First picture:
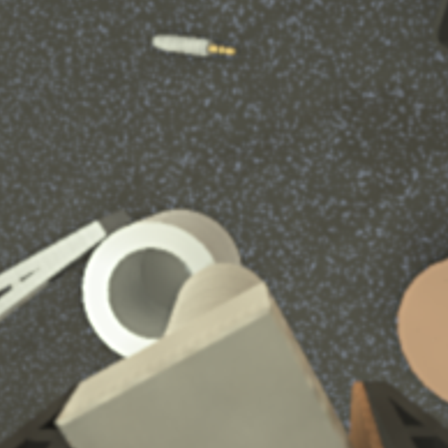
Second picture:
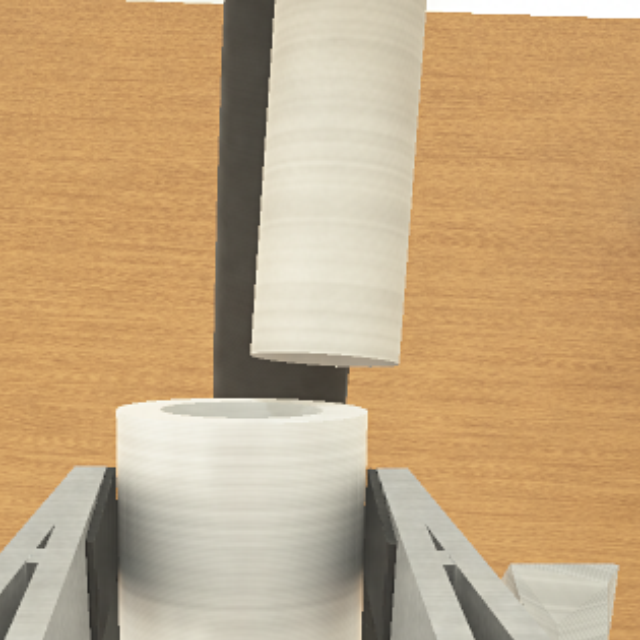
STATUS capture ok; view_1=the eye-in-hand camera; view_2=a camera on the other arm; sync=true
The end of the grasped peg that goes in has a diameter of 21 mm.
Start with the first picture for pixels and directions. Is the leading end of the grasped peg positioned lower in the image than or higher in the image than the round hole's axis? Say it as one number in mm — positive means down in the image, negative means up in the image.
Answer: 2.1
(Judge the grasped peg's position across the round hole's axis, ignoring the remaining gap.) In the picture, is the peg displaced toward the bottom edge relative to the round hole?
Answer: Yes
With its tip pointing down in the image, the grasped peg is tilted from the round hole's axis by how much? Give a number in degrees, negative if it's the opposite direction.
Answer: 1.2
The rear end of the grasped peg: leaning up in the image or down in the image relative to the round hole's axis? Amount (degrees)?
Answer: 1.2° up
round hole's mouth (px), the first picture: [151, 294]
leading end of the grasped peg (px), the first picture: [224, 311]
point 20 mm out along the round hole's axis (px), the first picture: [129, 312]
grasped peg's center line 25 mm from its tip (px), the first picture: [224, 336]
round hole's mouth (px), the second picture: [242, 409]
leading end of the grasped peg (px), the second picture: [324, 360]
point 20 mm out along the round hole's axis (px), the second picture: [243, 252]
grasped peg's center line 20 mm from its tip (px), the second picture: [334, 217]
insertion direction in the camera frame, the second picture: [-0.01, 0.98, 0.19]
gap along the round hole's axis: 5.7 mm
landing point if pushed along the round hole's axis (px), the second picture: [323, 400]
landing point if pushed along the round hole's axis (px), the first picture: [228, 306]
